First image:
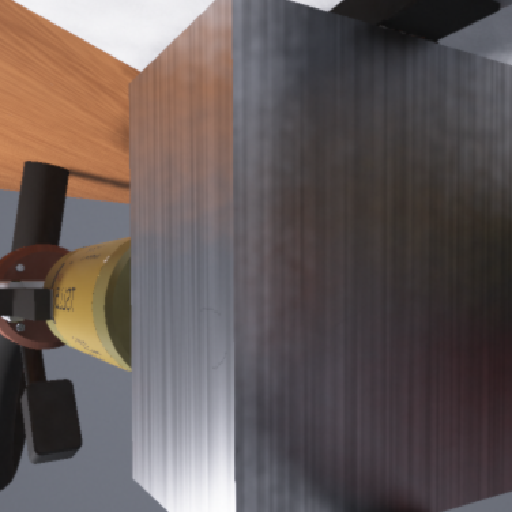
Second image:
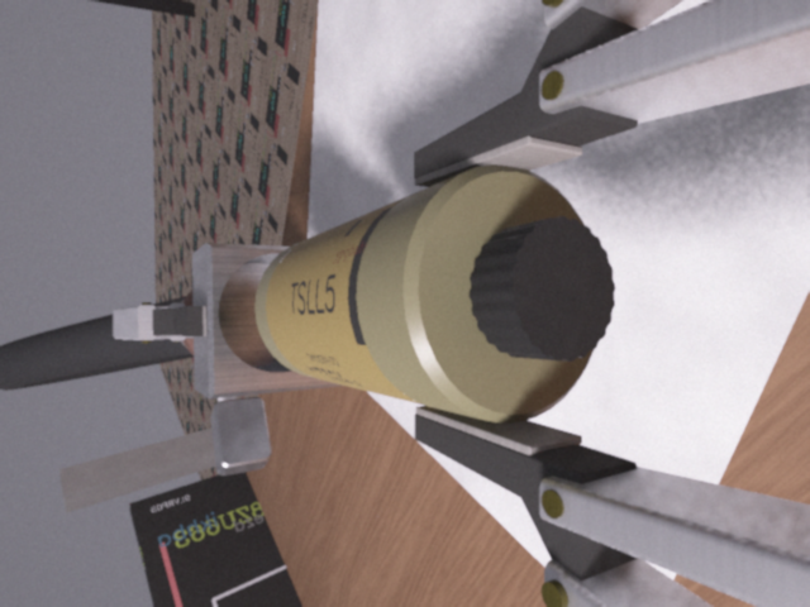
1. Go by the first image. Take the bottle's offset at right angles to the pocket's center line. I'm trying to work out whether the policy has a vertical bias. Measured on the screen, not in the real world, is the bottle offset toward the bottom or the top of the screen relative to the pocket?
Bottom
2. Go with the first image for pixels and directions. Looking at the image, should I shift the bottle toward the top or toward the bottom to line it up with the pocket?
Shift it toward the top of the image.
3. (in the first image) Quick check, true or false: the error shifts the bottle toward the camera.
False
